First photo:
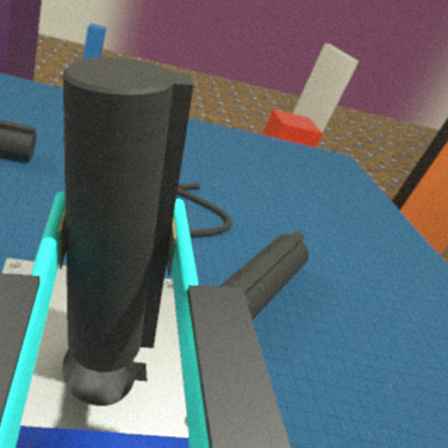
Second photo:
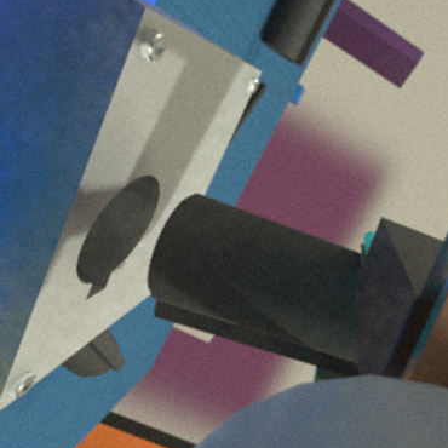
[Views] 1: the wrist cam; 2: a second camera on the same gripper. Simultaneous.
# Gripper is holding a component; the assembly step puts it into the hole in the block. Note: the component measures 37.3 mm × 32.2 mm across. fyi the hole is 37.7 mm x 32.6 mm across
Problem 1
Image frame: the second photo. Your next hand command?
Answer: Tilt the component's back end 8° toward the bottom of the picture and 3° away from the viewer, pivoting on its tip. Twist it 3° anticlockwise, as seen from its back end. Shift the component 2.6 mm toward the bottom of the picture and 5.2 mm toward the viewer. Then push it straight in.
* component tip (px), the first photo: (104,338)
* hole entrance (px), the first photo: (99,367)
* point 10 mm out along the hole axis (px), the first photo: (103,353)
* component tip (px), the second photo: (175,244)
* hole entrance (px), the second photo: (122,229)
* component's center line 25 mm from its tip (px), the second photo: (261,274)
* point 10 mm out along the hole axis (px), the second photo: (159,247)
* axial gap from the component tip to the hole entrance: 11.9 mm
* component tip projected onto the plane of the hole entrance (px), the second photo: (134,224)
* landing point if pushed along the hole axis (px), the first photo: (99,355)
